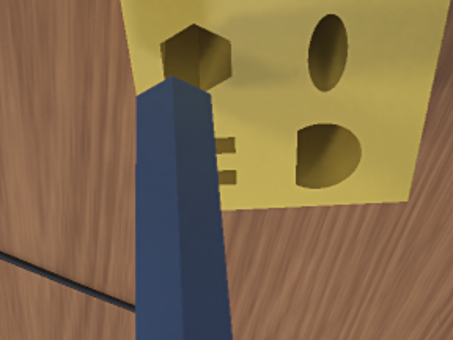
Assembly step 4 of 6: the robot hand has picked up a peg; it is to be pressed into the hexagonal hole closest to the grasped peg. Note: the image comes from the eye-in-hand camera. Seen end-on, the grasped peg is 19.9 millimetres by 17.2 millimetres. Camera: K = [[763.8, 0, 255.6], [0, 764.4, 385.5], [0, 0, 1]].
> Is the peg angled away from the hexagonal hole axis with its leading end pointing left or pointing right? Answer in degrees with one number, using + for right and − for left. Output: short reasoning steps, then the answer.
Leading end at (174, 113)
50 mm back along its center line: (181, 269)
If it were straight, that would be at (174, 277)
The difference has a component of 7.4 px right
At about 5.03 px/mm, that's 7.4 / 5.03 = 1.5 mm
Its rear end leans asin(1.5 / 50) = 2° that way, so its leading end points left
Final answer: -2

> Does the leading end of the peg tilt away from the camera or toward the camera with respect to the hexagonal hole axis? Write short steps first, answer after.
If it were straight, the peg would be seen about 38° from end-on
It's seen about 36° from end-on
Its rear end leans 38 - 36 = 2° toward the camera, so its leading end points away from the camera
Final answer: Away
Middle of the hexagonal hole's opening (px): (196, 60)
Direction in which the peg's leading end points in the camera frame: [-0.09, -0.82, 0.57]
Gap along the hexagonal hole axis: 22.1 mm
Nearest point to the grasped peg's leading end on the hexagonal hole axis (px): (198, 118)
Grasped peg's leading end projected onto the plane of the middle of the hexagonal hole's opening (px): (175, 55)
